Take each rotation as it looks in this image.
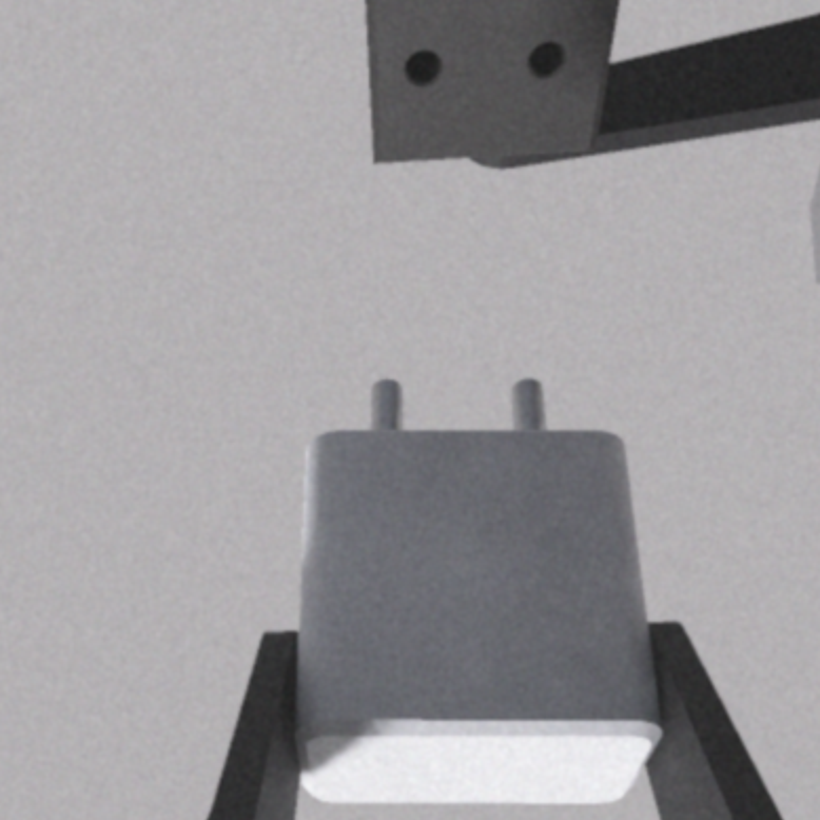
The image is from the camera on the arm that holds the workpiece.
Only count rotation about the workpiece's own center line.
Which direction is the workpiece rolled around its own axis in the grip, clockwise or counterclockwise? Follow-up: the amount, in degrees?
Clockwise, 3°
